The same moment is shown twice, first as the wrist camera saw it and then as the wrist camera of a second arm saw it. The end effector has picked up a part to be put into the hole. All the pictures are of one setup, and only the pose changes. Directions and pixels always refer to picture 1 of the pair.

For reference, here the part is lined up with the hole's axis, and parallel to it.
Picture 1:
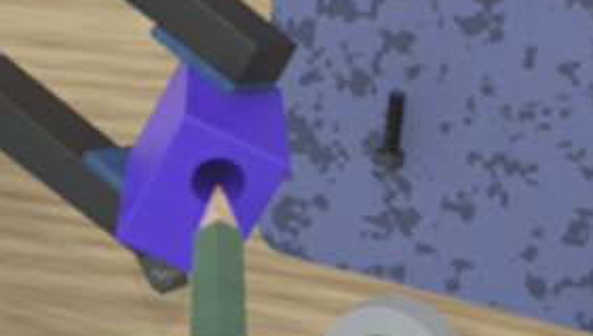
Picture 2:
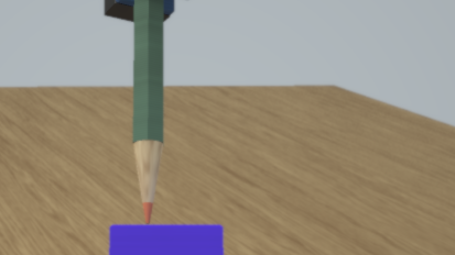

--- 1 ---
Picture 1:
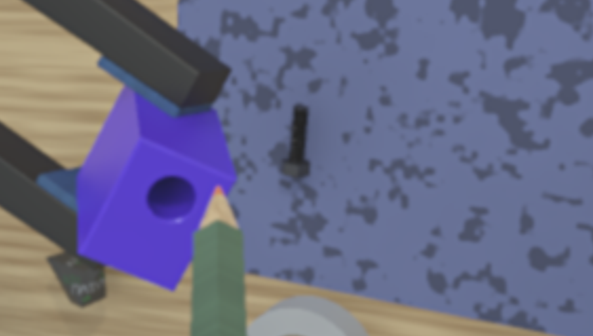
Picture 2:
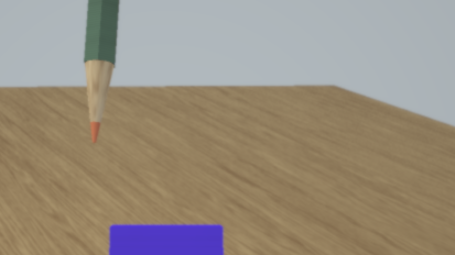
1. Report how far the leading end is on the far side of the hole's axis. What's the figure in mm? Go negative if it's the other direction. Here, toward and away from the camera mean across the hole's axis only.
-10.6
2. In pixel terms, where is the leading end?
(218,188)
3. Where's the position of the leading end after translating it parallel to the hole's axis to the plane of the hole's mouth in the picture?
(205,137)
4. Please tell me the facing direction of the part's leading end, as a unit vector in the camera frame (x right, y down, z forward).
[-0.01, -0.39, 0.92]

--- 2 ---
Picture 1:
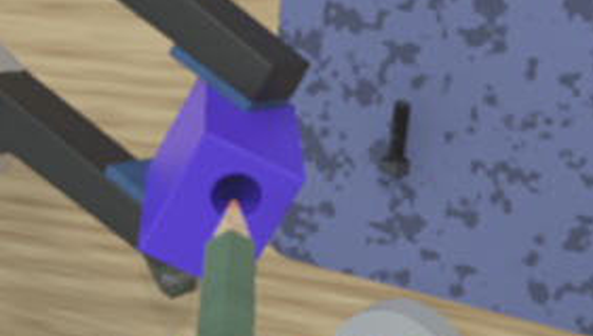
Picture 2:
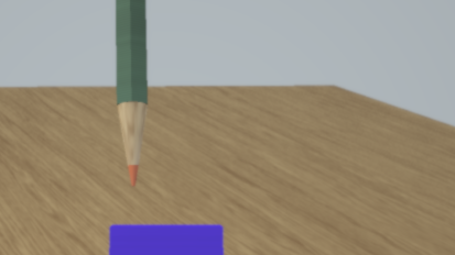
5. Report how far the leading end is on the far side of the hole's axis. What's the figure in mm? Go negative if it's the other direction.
-4.2
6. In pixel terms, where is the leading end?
(234,202)
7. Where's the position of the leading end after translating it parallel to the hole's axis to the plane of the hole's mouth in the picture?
(233,175)
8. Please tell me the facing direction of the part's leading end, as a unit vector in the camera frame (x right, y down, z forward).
[0.02, -0.35, 0.94]

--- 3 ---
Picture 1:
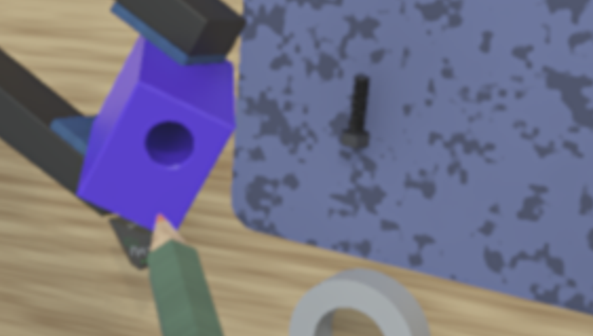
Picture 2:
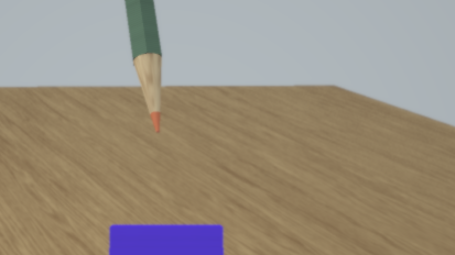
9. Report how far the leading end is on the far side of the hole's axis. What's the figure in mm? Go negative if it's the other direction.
2.3
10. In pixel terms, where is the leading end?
(159,216)
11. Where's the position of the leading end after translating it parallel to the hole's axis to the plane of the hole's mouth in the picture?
(165,155)
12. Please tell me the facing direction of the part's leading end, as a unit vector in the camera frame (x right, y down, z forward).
[-0.15, -0.31, 0.94]

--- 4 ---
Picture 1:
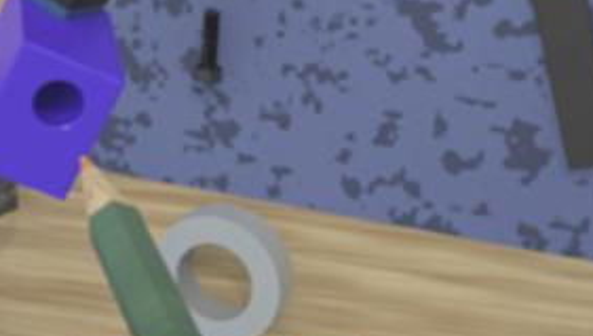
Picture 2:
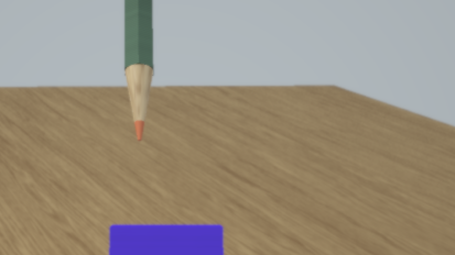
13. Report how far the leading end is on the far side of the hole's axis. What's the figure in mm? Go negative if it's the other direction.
-0.8
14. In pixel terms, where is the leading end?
(82,158)
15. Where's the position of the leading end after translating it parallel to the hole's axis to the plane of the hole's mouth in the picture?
(74,98)
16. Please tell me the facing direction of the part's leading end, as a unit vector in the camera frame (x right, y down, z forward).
[-0.32, -0.48, 0.82]
